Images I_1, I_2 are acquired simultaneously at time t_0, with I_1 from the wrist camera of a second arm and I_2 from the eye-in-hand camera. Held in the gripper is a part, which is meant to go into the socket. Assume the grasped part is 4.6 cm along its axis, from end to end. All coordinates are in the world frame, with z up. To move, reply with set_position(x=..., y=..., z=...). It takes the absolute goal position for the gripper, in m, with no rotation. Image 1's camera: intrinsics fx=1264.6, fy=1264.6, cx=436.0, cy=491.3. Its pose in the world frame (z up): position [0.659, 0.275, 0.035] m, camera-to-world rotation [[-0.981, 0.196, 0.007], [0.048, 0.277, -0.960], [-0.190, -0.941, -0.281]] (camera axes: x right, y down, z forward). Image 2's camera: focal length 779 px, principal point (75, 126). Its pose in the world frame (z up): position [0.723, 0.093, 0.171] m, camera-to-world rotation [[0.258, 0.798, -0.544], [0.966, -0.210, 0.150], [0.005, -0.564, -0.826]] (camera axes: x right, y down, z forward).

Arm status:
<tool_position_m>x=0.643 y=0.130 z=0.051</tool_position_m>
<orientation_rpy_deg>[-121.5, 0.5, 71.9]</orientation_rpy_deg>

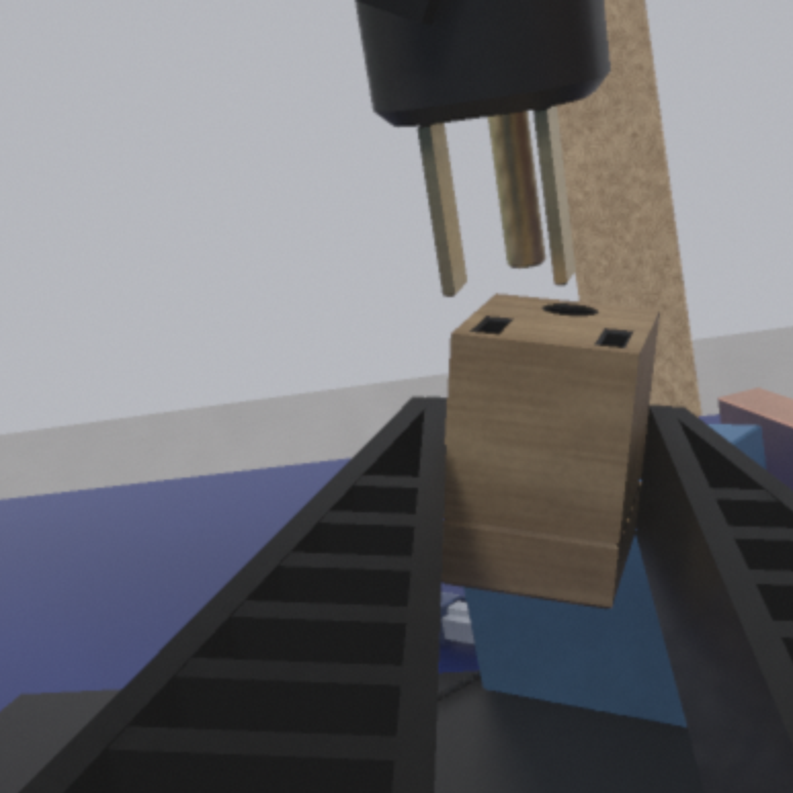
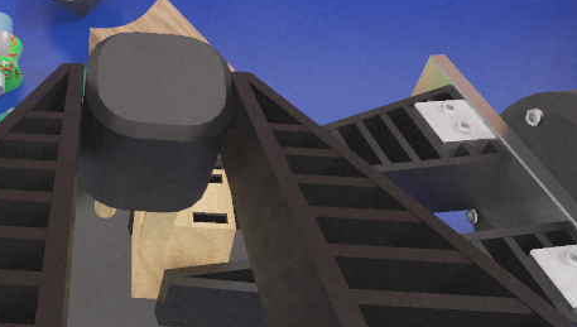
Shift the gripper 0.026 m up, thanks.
set_position(x=0.643, y=0.130, z=0.077)

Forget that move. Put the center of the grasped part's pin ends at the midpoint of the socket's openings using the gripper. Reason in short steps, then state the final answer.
Now at x=0.643 y=0.130 z=0.051
Move by x=-0.002 y=0.014 z=-0.004
x: 0.643 - 0.002 = 0.641
y: 0.130 + 0.014 = 0.144
z: 0.051 - 0.004 = 0.047
=> set_position(x=0.641, y=0.144, z=0.047)
